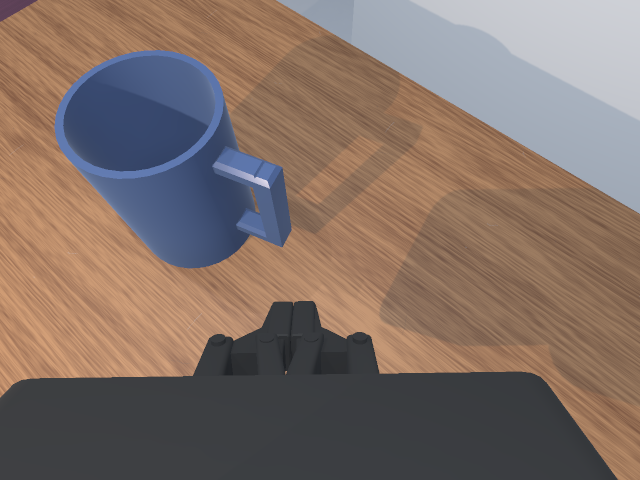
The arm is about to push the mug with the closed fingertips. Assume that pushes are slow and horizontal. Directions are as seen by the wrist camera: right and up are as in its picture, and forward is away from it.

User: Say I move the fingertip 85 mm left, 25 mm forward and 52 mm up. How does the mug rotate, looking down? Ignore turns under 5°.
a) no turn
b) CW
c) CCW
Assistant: b
